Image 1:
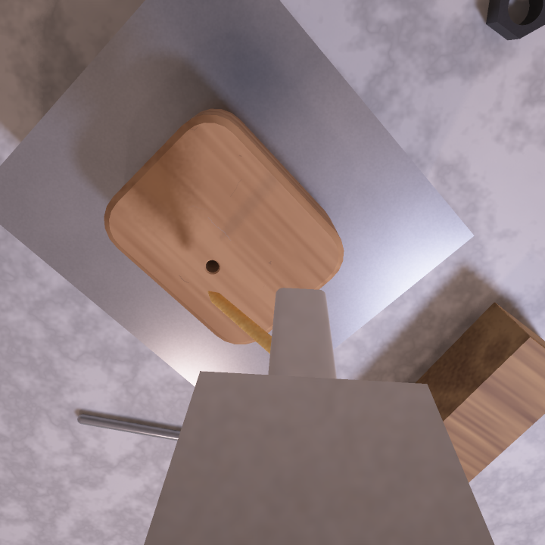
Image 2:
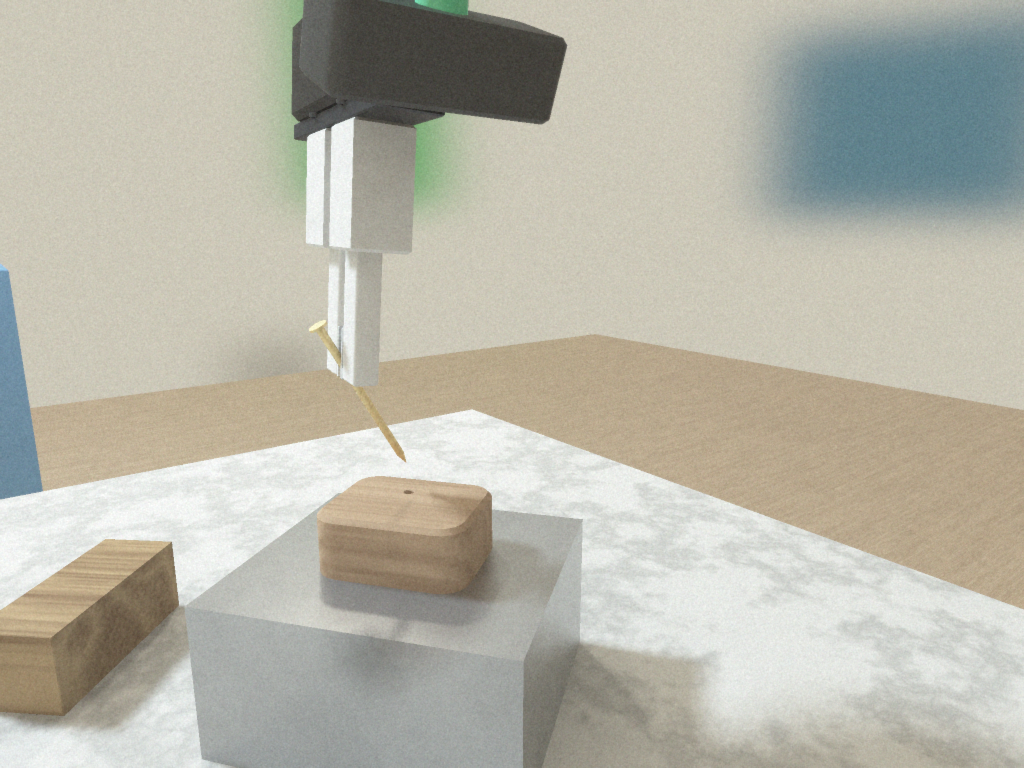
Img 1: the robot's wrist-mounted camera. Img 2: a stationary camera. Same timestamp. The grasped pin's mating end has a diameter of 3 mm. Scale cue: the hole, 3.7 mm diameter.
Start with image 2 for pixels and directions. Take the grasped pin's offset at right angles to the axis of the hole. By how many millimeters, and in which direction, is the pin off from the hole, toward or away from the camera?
2 mm away from the camera

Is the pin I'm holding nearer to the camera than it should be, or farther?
It's farther than it should be.

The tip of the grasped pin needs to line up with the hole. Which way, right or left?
right

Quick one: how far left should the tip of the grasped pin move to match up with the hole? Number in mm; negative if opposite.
-1

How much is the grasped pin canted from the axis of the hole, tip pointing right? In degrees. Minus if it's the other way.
27.0

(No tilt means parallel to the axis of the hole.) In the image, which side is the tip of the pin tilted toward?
Right

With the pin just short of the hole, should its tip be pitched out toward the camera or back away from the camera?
Out toward the camera

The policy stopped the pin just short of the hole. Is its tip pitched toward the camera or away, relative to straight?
Its tip is pitched away from the camera.

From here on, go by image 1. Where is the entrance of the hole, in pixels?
(212, 266)

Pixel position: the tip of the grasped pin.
(208, 291)

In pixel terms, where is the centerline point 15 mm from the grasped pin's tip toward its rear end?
(235, 314)

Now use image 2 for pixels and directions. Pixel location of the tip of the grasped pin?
(406, 462)

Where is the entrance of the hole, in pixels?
(409, 491)

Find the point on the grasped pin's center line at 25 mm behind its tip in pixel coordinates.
(373, 412)

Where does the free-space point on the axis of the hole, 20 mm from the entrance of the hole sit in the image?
(407, 442)

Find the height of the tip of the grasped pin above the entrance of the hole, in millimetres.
11

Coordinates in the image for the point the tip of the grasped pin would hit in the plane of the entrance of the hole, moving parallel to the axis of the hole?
(406, 489)

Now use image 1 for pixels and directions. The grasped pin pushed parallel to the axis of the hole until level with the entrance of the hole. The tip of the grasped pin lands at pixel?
(211, 275)

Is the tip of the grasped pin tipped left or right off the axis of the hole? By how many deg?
28.5 deg left
